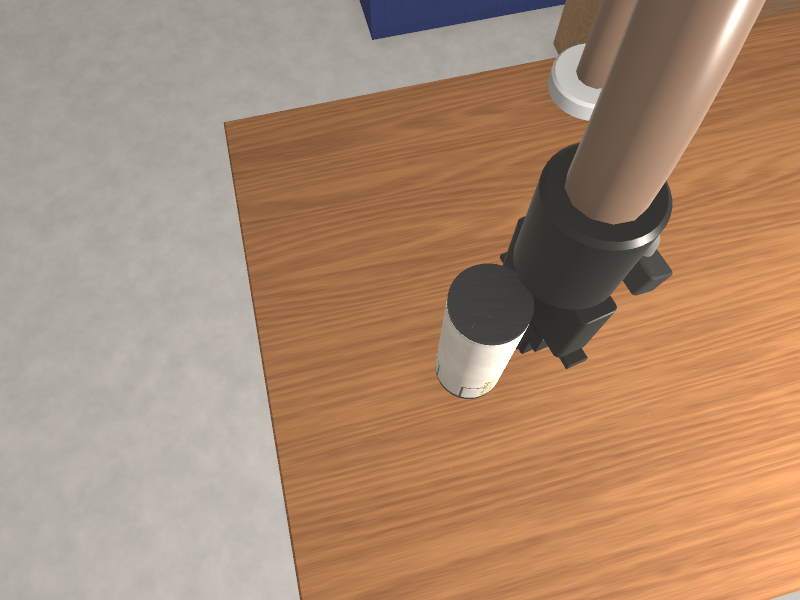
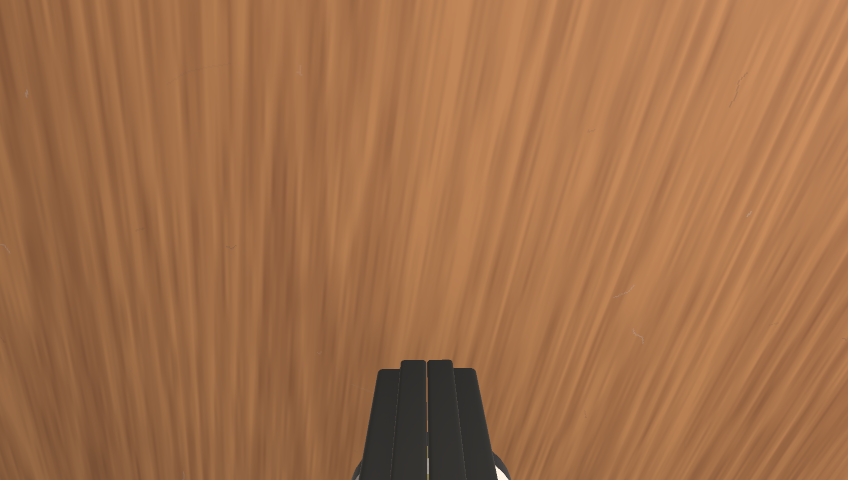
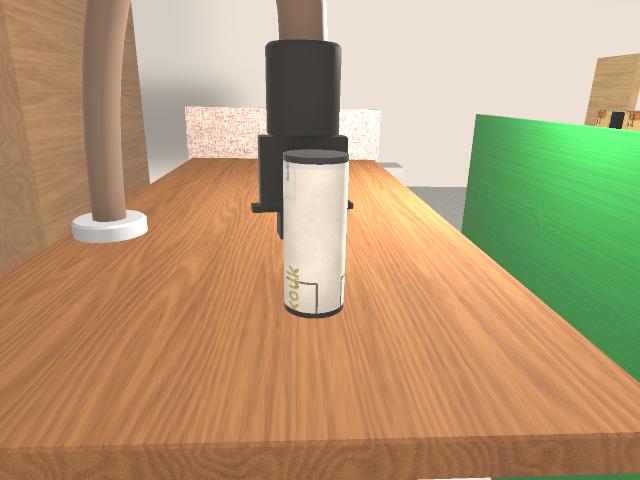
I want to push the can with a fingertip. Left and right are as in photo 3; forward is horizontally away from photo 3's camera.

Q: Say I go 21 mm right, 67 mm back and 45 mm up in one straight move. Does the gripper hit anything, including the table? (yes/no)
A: yes
